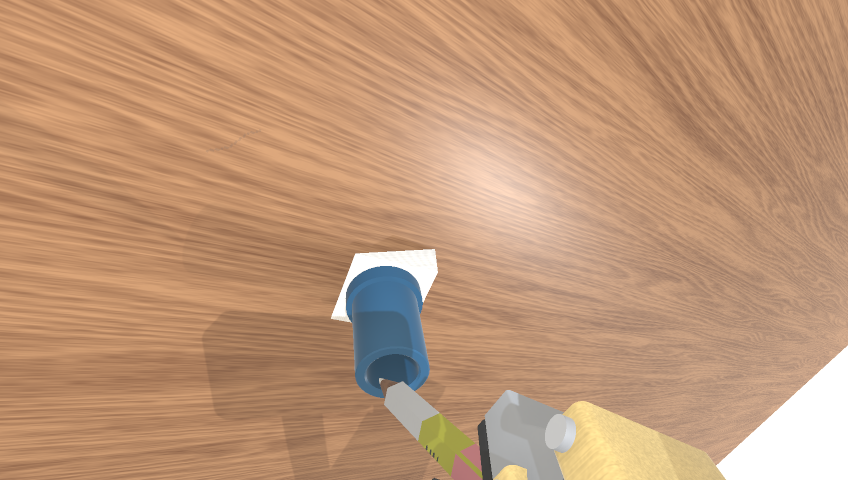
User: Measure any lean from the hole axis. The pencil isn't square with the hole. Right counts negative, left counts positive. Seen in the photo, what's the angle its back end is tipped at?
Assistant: -16°

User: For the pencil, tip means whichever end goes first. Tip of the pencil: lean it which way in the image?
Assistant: Right

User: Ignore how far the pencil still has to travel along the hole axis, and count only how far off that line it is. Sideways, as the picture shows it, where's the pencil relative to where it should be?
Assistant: Too far left

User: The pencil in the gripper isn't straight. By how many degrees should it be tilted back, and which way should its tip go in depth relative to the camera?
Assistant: 30°, tip toward the camera
